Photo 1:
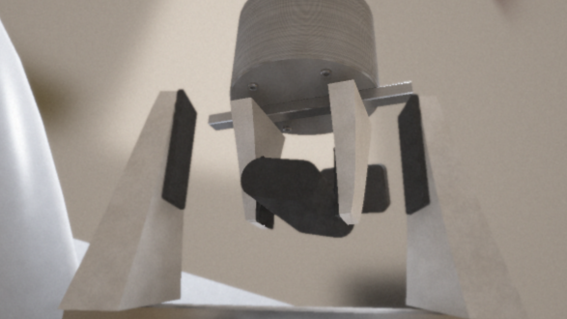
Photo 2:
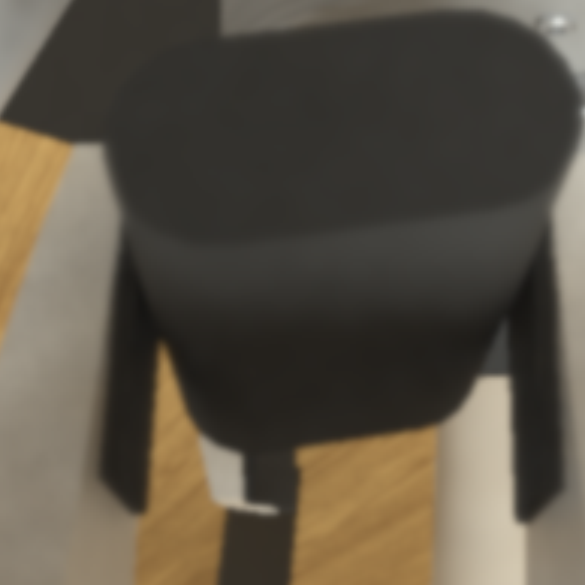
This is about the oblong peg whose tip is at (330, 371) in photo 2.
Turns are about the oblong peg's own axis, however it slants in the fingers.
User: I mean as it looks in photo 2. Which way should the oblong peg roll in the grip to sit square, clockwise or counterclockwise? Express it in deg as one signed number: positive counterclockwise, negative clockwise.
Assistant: -10

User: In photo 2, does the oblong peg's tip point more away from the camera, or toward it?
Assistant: away
